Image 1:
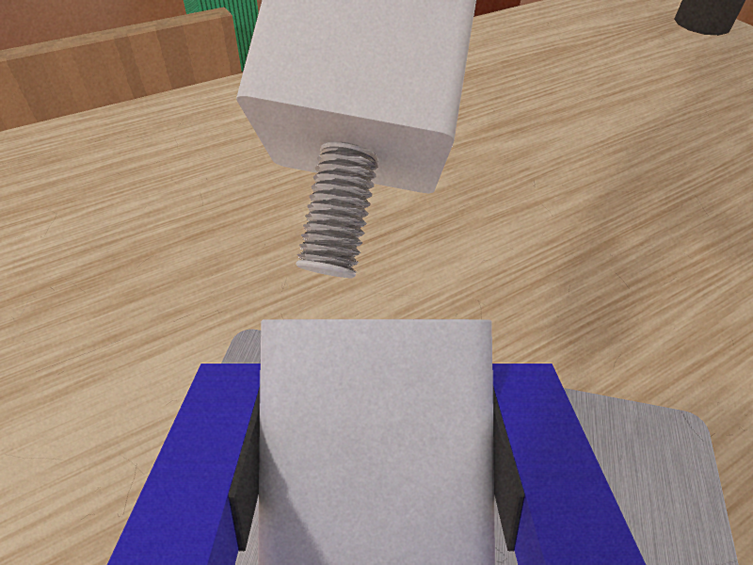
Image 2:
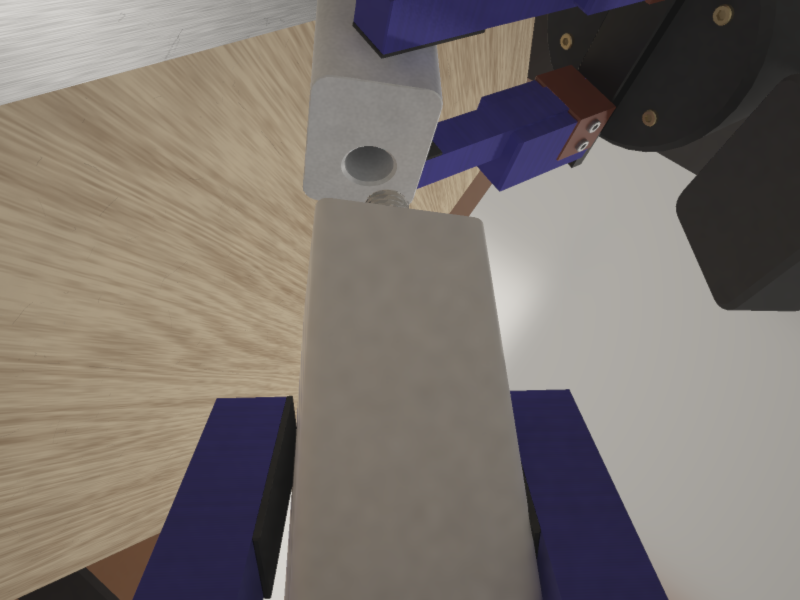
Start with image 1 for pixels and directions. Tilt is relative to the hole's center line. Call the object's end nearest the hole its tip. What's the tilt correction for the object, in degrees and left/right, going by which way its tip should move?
11.1° right
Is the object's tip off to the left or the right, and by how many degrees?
The left, 11.1°
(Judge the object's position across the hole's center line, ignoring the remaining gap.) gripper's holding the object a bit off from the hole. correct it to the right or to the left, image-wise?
to the right
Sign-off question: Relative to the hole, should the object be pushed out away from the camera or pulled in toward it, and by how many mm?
Out away from the camera, 4.0 mm
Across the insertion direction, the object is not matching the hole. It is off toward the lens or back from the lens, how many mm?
Toward the lens, 4.0 mm.
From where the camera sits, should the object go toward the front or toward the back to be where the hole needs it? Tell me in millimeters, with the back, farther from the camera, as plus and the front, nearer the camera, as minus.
+4.0 mm
